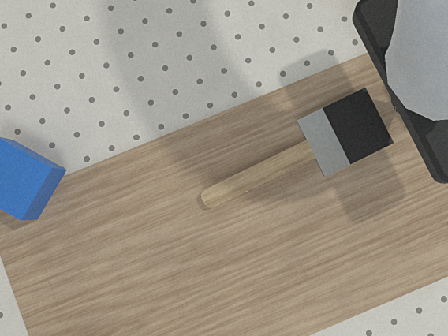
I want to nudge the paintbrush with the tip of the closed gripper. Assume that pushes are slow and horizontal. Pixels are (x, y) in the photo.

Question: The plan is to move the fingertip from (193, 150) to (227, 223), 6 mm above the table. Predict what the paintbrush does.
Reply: It slides, and turns counterclockwise by about 20° (seen from above).
